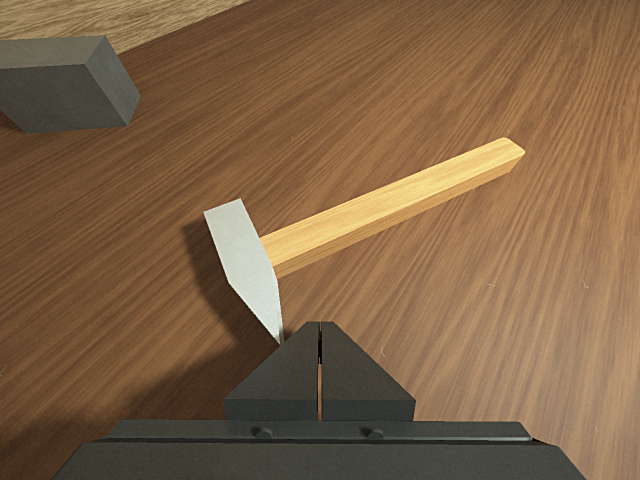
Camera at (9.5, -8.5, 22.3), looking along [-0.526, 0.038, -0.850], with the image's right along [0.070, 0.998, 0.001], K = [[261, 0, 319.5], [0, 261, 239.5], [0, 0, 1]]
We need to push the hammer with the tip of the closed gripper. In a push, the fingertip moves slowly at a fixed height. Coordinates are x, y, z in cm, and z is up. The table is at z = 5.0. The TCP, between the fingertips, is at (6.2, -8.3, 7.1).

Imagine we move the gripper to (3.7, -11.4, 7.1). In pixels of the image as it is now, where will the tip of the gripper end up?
(267, 292)

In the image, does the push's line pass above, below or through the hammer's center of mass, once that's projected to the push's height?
Below it

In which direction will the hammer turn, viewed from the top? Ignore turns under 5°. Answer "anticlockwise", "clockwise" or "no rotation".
clockwise

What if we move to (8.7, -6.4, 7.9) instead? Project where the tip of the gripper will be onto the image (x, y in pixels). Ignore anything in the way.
(361, 378)

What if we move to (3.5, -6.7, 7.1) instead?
(342, 285)

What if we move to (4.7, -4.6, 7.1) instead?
(379, 302)
